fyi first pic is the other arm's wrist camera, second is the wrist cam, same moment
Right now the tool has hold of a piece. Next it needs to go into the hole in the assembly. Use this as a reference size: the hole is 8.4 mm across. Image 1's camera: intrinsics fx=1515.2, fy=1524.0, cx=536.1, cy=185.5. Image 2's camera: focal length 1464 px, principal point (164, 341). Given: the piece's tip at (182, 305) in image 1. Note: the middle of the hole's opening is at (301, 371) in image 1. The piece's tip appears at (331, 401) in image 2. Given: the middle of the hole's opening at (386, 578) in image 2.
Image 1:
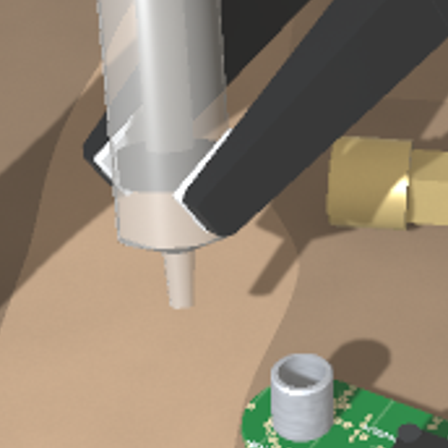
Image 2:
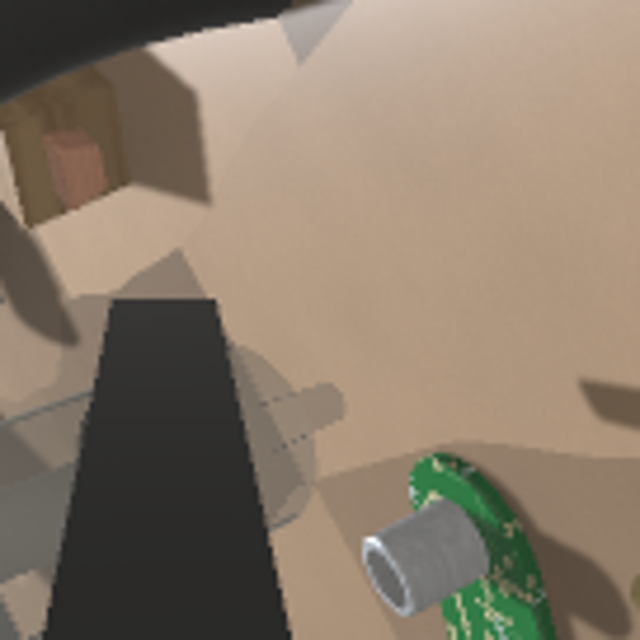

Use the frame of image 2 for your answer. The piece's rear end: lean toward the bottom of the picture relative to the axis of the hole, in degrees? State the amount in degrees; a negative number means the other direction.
-2.3

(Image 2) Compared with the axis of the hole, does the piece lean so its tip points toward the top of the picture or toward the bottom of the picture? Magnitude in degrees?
Down, 2.3°

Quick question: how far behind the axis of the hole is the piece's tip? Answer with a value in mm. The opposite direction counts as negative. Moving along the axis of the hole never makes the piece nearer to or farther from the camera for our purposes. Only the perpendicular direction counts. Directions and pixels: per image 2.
-17.7

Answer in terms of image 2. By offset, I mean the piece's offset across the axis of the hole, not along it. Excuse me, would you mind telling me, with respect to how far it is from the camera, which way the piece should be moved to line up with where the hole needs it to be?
Farther from the camera

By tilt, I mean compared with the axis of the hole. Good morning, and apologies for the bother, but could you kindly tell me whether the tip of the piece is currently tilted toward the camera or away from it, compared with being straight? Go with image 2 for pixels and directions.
Away

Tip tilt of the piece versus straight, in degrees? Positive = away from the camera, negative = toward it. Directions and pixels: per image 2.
+21.6°

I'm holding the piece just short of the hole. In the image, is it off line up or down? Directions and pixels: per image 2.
up

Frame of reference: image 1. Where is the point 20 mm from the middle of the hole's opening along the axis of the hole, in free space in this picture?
(300, 281)

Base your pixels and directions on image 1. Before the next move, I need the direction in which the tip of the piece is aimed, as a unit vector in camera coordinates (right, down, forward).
[0.02, 0.98, 0.22]

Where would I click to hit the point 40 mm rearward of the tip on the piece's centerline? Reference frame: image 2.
(49, 516)

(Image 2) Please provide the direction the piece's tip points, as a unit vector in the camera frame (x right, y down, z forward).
[0.75, -0.26, 0.60]

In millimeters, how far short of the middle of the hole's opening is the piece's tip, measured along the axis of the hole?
1.8 mm

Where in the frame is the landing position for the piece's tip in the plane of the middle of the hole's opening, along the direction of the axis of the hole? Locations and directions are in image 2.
(344, 395)

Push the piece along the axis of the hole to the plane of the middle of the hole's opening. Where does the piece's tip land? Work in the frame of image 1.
(182, 312)
